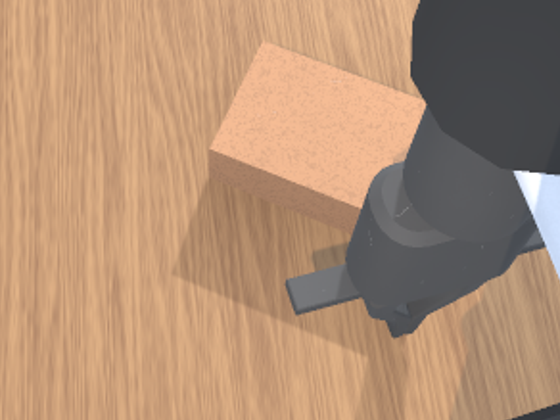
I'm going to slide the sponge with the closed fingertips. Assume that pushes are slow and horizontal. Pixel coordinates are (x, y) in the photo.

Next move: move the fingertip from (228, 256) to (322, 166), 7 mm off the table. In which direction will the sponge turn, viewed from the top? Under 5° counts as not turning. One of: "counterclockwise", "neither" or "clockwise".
neither
